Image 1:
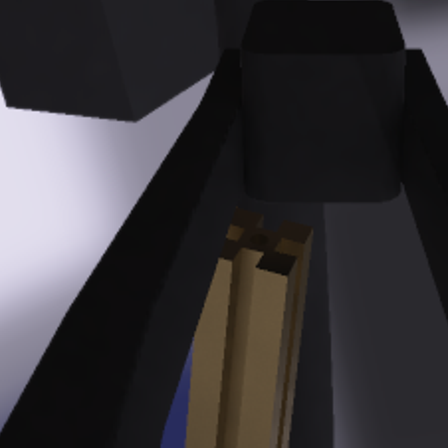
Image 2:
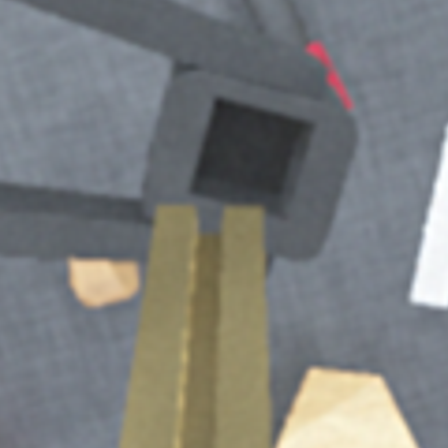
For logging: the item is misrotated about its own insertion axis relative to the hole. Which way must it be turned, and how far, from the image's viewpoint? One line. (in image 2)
clockwise 15.3 degrees
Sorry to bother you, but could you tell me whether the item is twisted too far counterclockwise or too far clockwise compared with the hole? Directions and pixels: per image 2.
Counterclockwise
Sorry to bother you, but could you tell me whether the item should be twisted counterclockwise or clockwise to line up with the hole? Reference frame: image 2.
Clockwise
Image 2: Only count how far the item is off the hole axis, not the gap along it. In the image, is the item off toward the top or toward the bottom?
Bottom
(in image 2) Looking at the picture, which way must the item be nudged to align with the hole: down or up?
Up
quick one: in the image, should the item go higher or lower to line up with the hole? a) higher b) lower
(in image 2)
a
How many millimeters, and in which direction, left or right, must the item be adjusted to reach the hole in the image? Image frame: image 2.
8.5 mm, right
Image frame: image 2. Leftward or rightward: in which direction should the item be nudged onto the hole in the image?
Rightward
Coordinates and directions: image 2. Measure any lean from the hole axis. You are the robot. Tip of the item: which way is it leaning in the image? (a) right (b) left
a
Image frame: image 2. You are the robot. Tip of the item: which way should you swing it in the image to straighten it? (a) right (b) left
b
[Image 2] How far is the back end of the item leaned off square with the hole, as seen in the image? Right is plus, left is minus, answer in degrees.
-1.9°
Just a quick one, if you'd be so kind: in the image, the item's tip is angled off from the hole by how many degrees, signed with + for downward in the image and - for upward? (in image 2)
-5.8°
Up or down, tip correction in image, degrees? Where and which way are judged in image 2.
Down 5.8°
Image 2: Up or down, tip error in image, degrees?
Up 5.8°
